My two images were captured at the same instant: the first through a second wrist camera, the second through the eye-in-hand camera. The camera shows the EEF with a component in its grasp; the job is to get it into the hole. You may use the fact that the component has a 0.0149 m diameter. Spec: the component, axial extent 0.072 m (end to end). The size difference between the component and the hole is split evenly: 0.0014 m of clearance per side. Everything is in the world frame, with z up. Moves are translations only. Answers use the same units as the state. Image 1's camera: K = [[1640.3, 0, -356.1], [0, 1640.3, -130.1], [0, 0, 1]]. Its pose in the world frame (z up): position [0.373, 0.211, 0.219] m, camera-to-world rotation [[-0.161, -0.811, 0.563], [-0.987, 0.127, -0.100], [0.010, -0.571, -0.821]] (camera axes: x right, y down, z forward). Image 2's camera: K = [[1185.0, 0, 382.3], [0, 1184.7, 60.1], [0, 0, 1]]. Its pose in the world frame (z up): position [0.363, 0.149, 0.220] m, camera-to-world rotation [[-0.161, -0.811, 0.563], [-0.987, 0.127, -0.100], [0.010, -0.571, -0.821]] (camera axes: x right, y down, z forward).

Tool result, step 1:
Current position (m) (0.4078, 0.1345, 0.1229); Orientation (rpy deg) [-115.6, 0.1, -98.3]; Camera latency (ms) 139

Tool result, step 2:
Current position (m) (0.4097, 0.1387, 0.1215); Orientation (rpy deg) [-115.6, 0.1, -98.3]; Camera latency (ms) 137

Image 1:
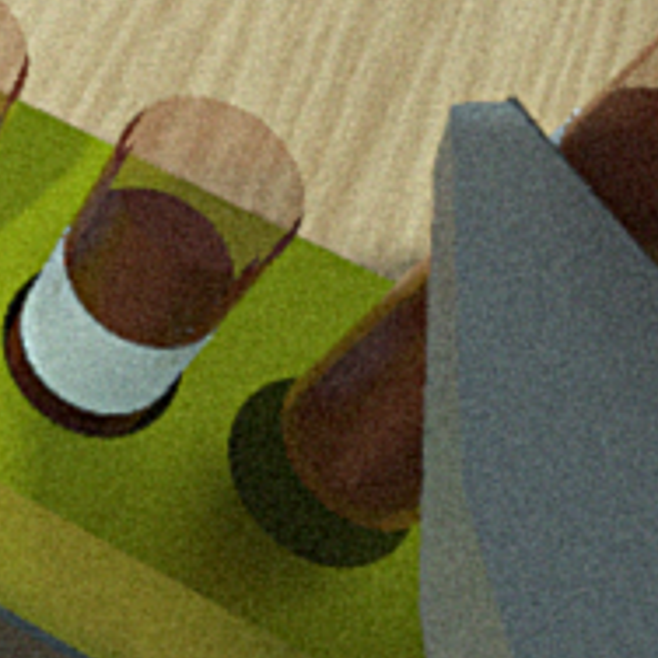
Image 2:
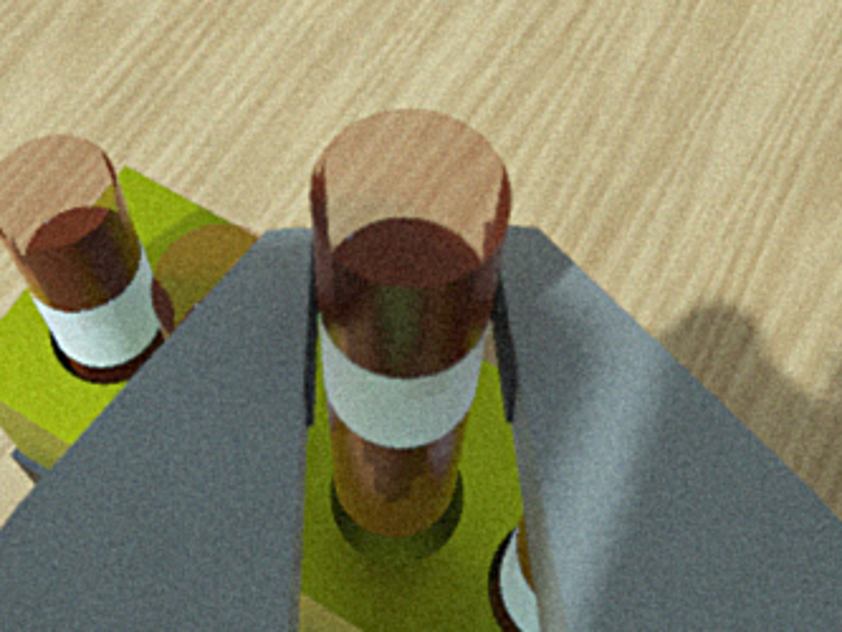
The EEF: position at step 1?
(0.4078, 0.1345, 0.1229)
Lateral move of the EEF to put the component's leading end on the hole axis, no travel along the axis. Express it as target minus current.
(0.0008, -0.0006, 0.0000)
